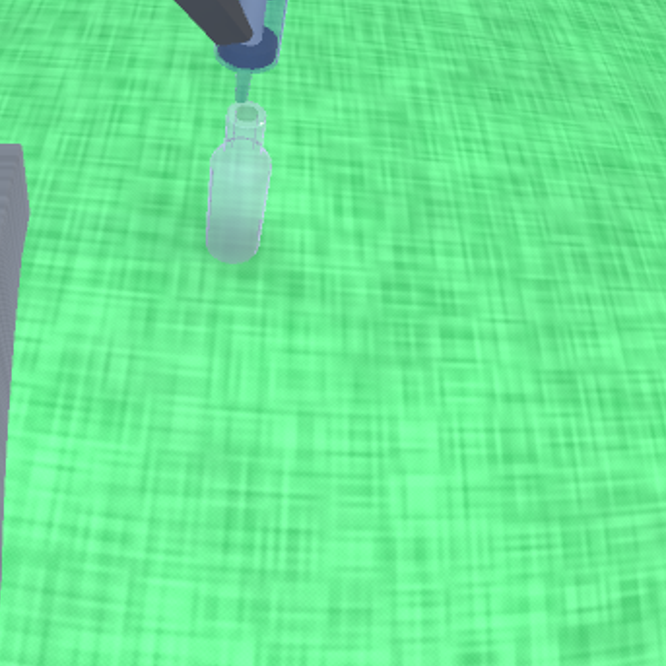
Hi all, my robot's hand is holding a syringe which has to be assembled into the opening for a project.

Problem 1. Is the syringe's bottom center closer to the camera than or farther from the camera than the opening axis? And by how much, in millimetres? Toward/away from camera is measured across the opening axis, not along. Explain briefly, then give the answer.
Bottom at (241, 99), opening at (246, 113)
Gap along the axis ≈ 3.3 mm
Pushed straight in, it lands at (240, 105)
Its miss has a component of 7.3 px farther from the camera
Scale that way ≈ 1.86 px/mm
Offset = 7.3 / 1.86 = 3.9 mm
Answer: farther, 3.9 mm

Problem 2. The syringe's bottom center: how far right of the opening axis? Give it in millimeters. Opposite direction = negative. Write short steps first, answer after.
Bottom at (241, 99), opening at (246, 113)
Gap along the axis ≈ 3.3 mm
Pushed straight in, it lands at (240, 105)
Its miss has a component of 7.2 px left
Scale that way ≈ 2.68 px/mm
Offset = 7.2 / 2.68 = 2.7 mm
Answer: -2.7

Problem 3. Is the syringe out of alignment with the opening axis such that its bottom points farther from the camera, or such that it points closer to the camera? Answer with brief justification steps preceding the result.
If it were straight, the syringe would be seen about 47° from end-on
It's seen about 51° from end-on
Its tail end leans 51 - 47 = 4° farther from the camera, so its bottom points closer to the camera
Answer: closer
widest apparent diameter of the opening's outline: 23 px
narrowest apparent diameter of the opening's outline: 16 px
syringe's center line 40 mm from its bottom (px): (252, 8)
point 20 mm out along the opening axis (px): (251, 73)
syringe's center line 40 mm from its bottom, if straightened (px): (249, 13)
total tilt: 4°
